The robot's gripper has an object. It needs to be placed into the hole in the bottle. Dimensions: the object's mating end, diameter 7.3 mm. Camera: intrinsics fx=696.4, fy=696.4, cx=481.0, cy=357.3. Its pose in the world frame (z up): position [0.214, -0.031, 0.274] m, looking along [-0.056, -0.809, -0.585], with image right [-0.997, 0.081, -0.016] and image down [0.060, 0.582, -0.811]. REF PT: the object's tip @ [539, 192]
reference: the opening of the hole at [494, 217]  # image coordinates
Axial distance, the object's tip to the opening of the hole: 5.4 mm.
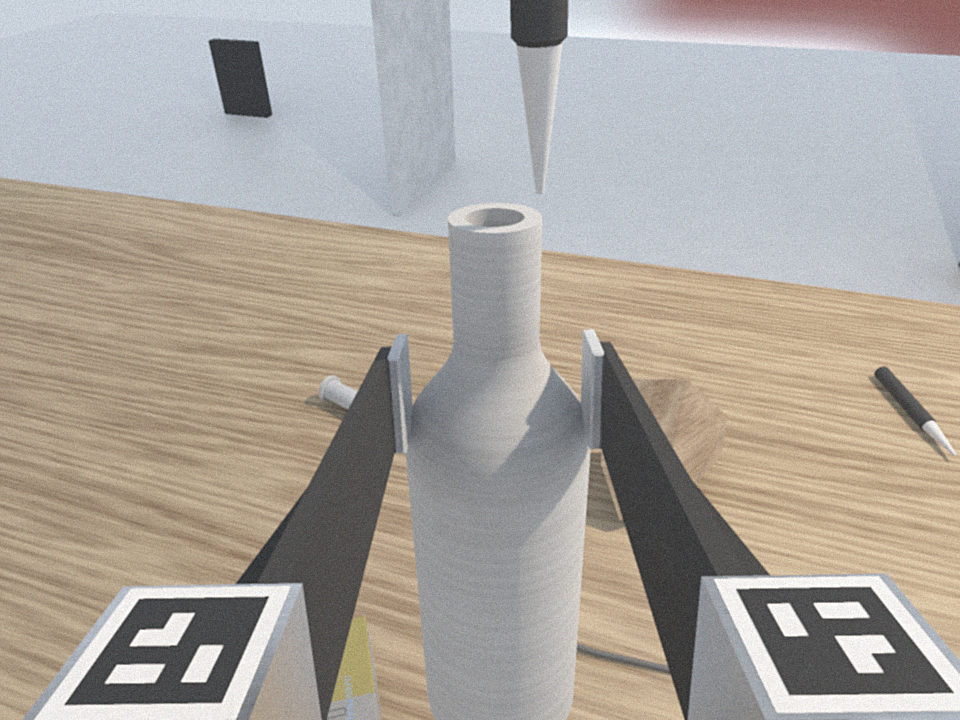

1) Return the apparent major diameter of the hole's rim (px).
60 px

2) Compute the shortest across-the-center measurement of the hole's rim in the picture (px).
19 px

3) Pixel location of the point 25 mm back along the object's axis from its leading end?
[539, 40]

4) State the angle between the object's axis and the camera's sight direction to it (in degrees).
69.4 deg

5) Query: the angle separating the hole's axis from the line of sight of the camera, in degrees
72.0 deg

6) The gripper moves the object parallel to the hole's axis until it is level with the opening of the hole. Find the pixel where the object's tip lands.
[539, 222]

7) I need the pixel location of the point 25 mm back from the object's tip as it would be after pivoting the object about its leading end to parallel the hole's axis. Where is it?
[543, 38]

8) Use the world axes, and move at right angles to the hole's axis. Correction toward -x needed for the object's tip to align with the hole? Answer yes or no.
No

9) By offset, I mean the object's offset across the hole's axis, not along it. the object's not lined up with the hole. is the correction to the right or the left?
to the left

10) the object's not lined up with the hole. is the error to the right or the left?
to the right

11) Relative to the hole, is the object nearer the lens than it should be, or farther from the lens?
Nearer

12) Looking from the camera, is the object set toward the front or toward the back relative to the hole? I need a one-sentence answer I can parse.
It is set toward the front.

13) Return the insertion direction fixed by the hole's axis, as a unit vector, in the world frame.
[0.00, 0.11, -0.99]

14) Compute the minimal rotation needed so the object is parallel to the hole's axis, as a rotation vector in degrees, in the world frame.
[4, -2, 0]

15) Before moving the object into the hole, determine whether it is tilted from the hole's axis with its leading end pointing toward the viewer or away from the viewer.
Away

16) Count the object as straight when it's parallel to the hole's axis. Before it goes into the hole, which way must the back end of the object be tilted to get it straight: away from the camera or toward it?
The back end must be tilted 4.5° away from the camera.

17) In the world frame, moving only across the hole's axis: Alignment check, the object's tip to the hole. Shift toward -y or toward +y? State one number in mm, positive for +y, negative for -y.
-4.0

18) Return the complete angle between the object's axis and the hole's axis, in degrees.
4.7 deg
